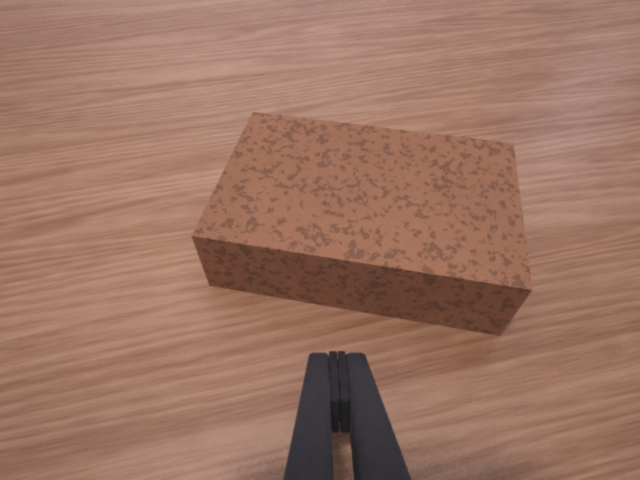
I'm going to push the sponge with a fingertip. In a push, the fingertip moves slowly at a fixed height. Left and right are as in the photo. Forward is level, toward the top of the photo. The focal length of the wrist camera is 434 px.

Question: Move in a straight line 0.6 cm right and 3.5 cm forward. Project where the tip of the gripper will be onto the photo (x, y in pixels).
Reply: [351, 263]

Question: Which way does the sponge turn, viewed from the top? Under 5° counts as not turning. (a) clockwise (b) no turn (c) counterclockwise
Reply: b
